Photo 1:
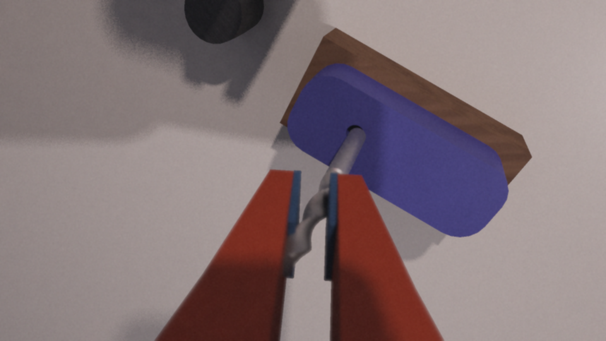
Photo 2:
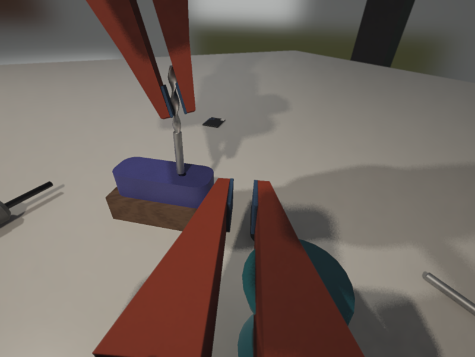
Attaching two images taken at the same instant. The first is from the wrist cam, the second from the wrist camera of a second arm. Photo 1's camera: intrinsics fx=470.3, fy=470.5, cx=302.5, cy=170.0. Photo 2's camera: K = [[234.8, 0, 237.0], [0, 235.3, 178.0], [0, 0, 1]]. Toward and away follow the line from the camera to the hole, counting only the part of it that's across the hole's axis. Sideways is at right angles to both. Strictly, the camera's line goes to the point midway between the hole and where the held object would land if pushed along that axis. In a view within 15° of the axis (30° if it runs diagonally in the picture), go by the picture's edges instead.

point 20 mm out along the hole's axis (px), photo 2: [179, 149]
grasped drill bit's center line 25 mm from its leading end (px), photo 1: [339, 168]
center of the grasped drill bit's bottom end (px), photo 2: [180, 172]
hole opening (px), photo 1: [354, 133]
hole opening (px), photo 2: [182, 174]
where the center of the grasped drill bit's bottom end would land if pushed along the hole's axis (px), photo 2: [180, 174]
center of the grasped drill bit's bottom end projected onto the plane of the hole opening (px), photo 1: [358, 134]
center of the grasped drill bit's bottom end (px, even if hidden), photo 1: [357, 135]

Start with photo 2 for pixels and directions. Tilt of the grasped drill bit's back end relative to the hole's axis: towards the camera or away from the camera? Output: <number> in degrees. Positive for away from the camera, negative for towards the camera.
1
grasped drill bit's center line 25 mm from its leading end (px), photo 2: [178, 140]
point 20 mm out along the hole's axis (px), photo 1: [343, 157]

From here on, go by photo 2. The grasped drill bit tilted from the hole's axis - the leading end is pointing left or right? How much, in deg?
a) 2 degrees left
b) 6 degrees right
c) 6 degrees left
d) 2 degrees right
a

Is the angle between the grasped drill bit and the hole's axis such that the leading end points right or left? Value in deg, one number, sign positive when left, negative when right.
2
